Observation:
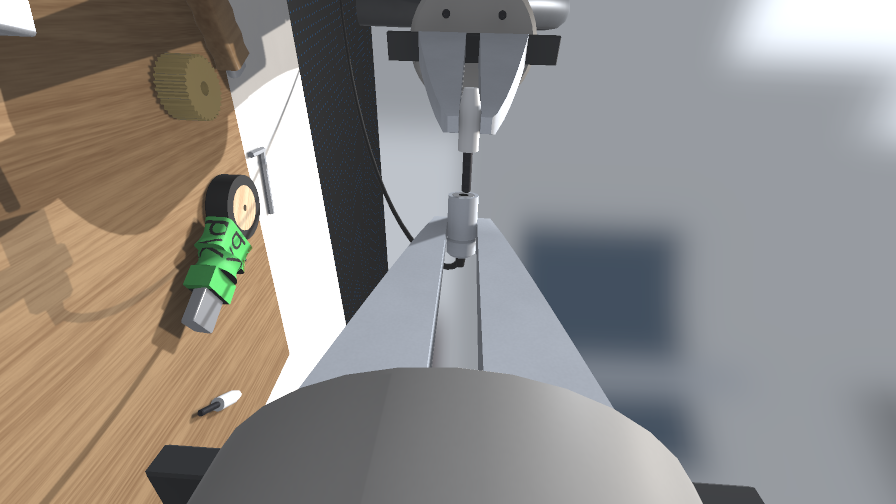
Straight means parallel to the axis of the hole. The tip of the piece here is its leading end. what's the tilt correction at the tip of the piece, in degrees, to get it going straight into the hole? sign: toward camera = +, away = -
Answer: +7°

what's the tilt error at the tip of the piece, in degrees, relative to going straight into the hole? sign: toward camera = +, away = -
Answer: -7°

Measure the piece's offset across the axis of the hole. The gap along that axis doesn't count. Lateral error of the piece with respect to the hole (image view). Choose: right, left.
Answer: Right
